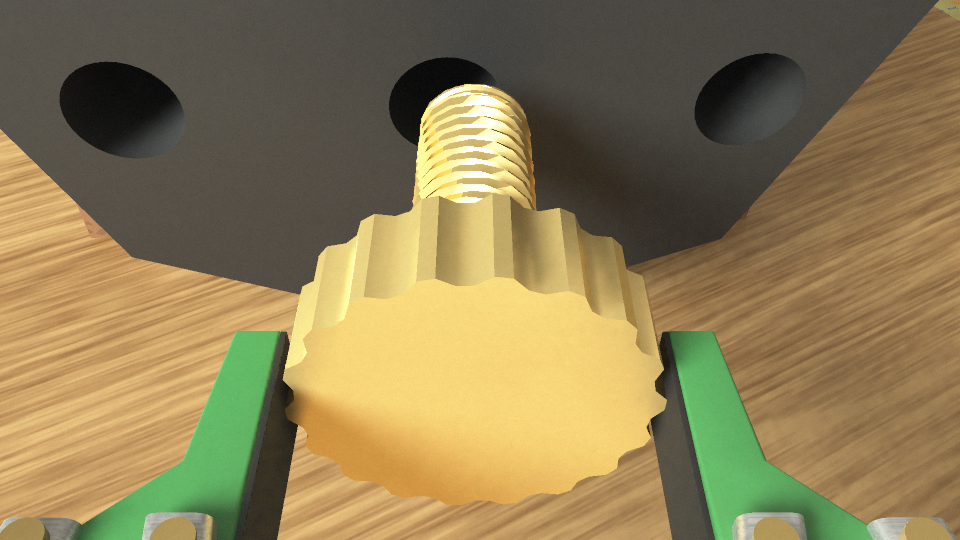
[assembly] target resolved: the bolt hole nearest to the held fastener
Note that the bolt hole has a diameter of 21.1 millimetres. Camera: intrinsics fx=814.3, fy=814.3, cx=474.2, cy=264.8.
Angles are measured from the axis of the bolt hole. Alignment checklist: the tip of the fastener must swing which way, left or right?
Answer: left
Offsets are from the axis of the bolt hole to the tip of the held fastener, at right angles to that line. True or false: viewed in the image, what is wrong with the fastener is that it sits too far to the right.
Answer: True
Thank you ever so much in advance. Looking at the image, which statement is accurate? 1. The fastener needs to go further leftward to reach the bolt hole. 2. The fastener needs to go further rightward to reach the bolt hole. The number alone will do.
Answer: 1
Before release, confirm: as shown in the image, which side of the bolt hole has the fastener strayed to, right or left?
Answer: Right
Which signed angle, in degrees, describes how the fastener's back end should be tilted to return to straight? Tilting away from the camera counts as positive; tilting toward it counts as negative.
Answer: +3°
